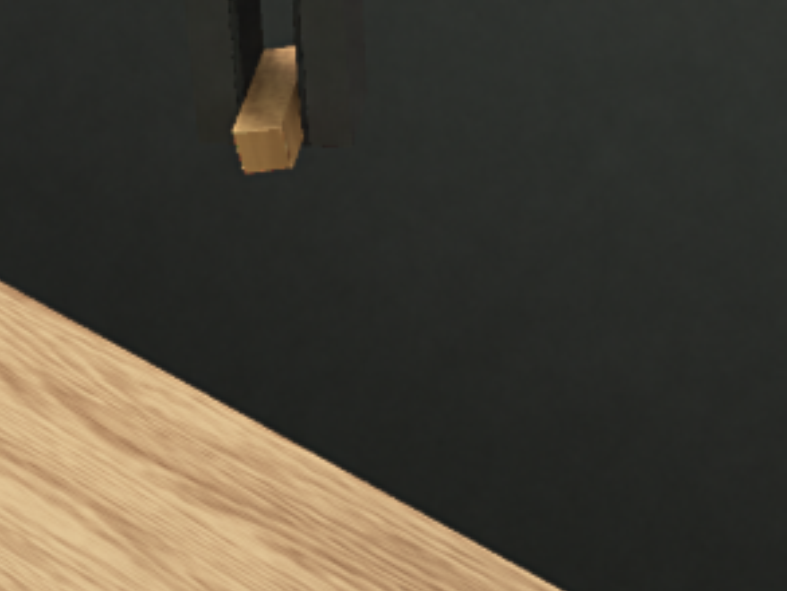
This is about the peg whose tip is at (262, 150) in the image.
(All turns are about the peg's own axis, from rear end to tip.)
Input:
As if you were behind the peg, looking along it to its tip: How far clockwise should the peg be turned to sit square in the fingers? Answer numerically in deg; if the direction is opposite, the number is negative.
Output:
-10
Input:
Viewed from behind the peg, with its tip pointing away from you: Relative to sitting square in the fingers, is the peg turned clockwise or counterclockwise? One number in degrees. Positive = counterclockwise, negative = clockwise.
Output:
-10
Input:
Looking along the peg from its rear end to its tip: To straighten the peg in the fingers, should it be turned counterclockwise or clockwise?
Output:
Counterclockwise
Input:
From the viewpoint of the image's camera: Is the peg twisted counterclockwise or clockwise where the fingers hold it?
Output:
Counterclockwise
